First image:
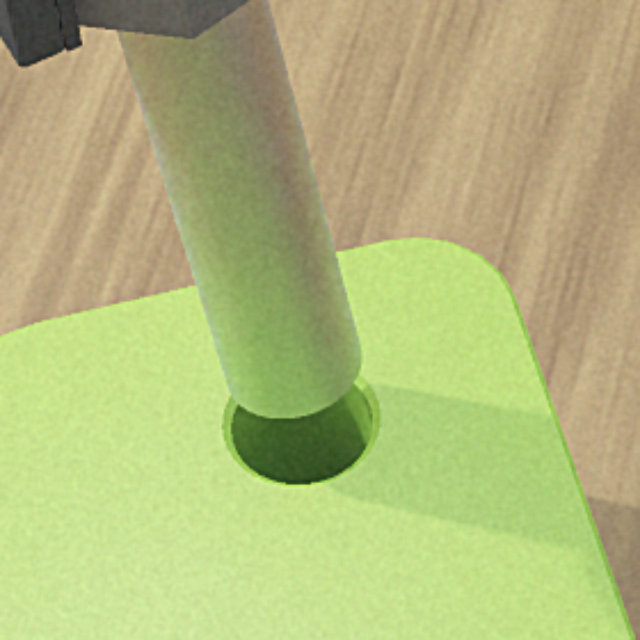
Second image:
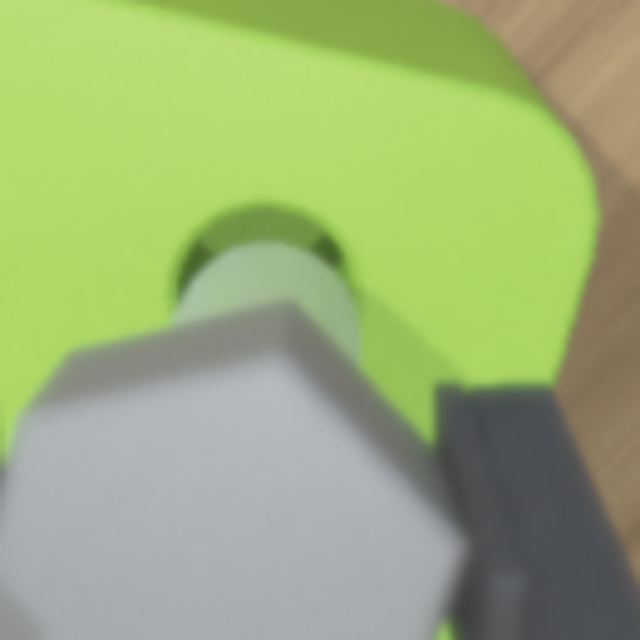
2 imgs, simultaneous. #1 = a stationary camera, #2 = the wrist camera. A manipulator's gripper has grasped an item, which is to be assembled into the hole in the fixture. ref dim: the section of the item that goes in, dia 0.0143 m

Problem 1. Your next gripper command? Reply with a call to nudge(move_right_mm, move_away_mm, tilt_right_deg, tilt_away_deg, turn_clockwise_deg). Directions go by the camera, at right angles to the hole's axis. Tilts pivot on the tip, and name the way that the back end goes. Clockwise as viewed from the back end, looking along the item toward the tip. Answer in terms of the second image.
nudge(0.0, -0.1, 3, 9, 0)
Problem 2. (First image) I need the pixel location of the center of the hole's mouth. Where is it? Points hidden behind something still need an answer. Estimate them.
(301, 420)
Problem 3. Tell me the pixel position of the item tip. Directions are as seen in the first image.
(296, 373)
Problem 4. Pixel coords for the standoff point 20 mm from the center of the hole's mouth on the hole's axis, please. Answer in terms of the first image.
(287, 307)
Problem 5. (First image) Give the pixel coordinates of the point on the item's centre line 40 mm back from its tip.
(215, 94)
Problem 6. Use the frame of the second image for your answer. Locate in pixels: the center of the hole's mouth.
(265, 297)
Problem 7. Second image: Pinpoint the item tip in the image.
(268, 331)
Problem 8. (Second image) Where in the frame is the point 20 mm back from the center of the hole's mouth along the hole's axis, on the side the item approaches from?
(271, 378)
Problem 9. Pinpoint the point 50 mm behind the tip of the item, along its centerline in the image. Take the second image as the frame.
(236, 478)
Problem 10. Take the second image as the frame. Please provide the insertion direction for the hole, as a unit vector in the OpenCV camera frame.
[-0.06, -0.41, 0.91]
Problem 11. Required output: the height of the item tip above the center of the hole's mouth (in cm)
0.87 cm
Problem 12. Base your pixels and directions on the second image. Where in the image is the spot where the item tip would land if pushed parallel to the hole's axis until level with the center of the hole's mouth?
(266, 298)
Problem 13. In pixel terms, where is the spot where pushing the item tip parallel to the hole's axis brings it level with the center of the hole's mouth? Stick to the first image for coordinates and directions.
(302, 421)
